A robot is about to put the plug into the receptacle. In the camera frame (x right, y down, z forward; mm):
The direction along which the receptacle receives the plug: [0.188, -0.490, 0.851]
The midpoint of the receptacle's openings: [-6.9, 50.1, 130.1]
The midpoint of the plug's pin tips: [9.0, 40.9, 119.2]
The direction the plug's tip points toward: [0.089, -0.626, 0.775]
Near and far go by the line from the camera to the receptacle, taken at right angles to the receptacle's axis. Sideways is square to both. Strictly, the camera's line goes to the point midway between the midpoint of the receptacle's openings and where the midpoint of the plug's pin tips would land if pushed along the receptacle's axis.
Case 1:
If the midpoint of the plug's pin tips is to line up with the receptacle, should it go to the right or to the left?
Left

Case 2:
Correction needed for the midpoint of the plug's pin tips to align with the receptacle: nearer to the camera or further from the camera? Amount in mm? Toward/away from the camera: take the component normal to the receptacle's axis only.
15.7 mm further

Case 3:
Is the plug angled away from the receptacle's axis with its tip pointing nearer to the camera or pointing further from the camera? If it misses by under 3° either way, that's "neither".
Nearer

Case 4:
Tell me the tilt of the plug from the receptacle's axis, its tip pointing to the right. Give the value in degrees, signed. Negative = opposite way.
-6.9
